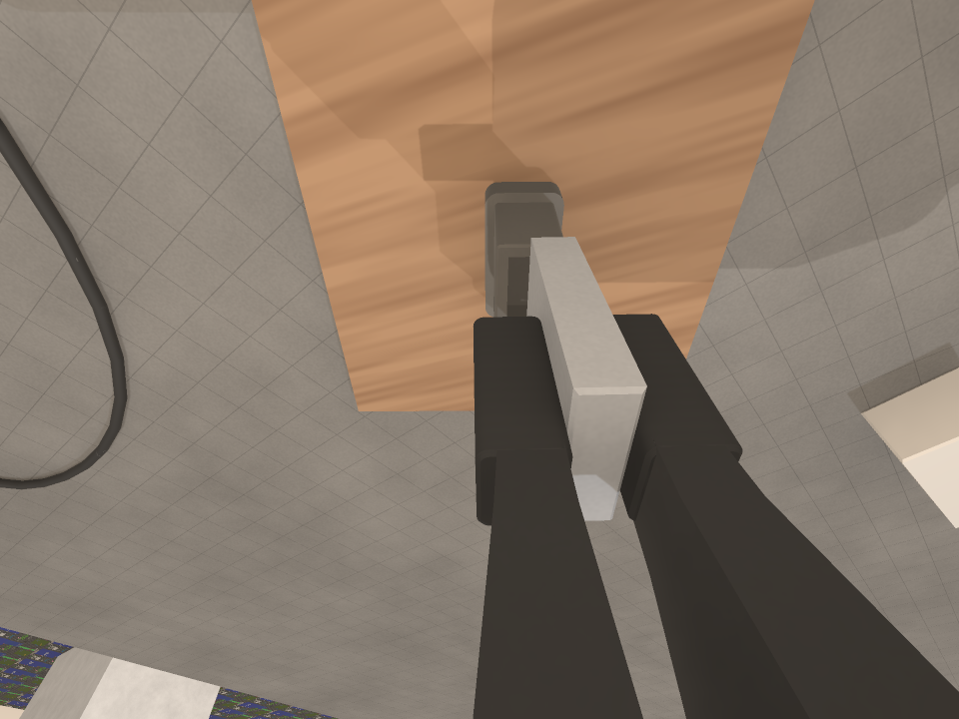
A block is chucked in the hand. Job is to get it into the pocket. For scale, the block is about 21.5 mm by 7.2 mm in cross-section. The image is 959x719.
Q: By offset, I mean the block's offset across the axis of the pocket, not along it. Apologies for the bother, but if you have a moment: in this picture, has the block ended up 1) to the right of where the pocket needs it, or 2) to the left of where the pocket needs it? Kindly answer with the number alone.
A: 1
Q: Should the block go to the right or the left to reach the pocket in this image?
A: The left
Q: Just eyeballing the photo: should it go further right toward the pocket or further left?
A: It should go further left.
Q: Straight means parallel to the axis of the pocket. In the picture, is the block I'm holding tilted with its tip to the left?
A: Yes
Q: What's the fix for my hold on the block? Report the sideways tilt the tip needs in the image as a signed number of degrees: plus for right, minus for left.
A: 2°
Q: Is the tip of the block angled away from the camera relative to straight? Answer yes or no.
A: yes
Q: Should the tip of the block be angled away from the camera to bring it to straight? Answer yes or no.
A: no
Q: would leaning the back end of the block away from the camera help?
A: yes
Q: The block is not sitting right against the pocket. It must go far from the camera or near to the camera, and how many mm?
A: Far from the camera, by 5.2 mm.
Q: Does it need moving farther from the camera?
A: Yes.
